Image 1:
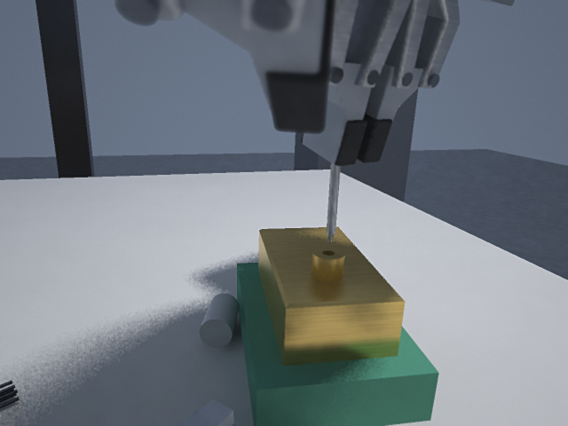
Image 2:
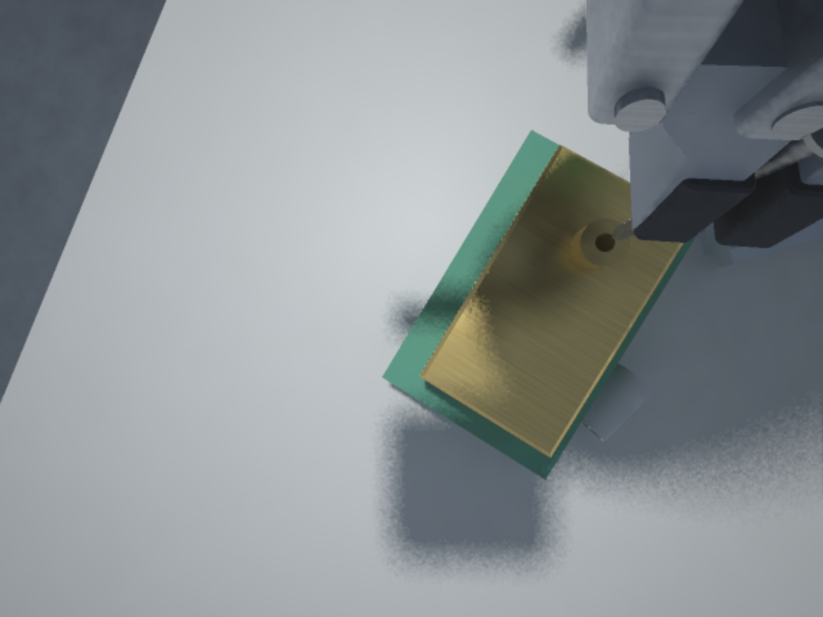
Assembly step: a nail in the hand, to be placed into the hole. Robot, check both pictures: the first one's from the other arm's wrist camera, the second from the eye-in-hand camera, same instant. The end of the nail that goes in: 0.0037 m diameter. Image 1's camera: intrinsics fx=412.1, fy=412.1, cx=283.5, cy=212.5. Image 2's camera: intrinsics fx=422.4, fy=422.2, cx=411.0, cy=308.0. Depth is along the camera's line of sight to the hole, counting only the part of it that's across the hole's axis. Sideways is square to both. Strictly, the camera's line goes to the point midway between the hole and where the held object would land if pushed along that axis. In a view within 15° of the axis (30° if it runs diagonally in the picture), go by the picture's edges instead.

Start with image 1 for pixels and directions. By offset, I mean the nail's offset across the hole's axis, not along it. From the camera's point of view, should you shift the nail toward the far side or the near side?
The far side
